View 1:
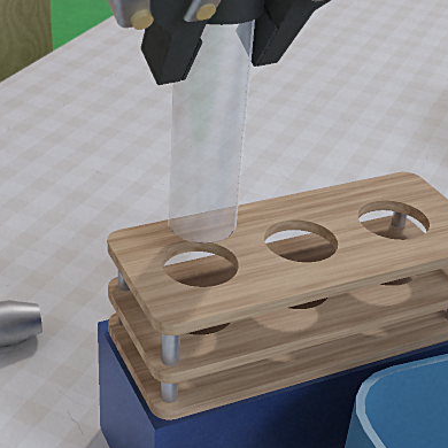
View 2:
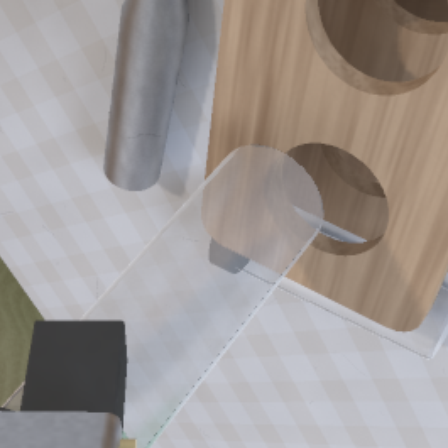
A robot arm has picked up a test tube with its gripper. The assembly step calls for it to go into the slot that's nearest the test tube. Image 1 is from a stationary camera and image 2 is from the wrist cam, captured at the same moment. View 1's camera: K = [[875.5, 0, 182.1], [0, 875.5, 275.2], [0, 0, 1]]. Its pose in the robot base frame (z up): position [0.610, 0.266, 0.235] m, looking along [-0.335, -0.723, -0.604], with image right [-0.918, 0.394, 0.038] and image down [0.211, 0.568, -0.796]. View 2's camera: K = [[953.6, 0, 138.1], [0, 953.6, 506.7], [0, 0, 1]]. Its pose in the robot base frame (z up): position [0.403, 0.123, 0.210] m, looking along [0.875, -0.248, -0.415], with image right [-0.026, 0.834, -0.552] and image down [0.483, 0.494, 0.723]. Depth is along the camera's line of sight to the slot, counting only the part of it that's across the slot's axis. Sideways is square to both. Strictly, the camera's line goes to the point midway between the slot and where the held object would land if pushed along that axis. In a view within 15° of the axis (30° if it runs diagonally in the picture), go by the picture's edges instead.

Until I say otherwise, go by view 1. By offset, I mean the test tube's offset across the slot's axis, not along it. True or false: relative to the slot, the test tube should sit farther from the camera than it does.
False

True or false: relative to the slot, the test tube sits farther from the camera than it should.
True

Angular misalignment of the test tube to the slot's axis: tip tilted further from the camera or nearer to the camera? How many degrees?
0.0°

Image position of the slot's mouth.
x=200, y=263

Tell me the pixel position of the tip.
x=202, y=225

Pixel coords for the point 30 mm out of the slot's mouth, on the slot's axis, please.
x=205, y=173

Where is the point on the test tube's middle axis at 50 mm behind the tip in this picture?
x=212, y=63

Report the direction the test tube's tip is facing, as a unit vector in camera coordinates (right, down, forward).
[-0.04, 0.80, 0.60]

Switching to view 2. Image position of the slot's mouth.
x=328, y=201

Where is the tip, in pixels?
x=272, y=195

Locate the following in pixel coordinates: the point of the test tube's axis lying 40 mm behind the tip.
x=140, y=352

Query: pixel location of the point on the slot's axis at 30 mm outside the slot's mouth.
x=239, y=313

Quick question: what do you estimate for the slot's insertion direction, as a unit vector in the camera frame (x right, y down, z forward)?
[0.55, -0.72, 0.42]

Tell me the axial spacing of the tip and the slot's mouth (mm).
7.6 mm

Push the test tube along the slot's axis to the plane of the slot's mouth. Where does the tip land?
x=294, y=168

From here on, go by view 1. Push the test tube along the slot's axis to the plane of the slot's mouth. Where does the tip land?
x=200, y=247
